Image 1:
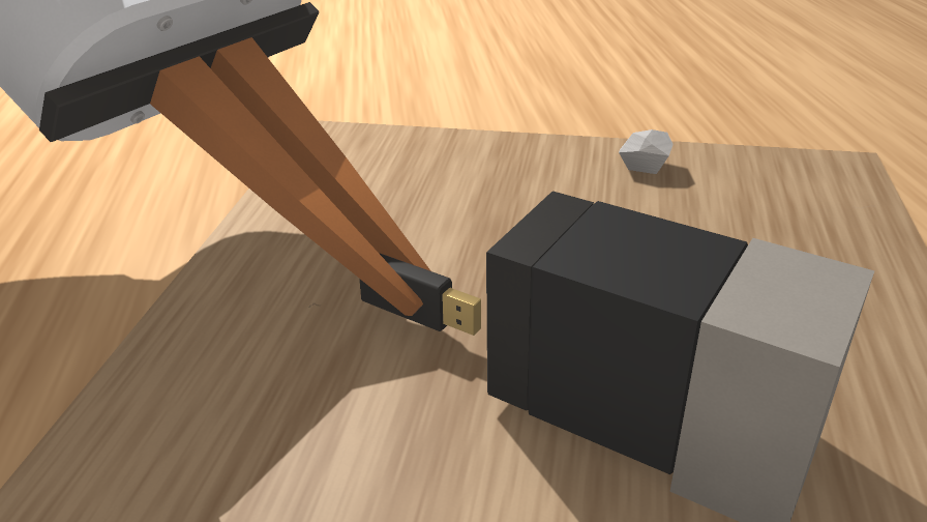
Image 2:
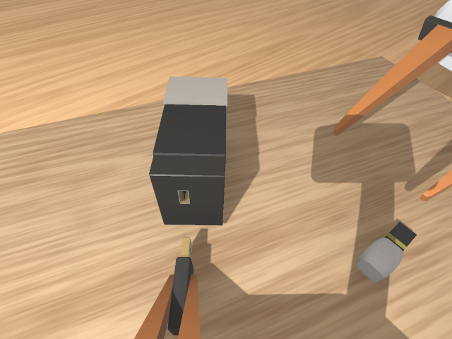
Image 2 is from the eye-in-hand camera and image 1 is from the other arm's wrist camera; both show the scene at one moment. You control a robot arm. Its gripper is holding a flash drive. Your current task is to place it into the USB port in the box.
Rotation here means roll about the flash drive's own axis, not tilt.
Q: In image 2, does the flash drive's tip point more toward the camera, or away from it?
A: Away
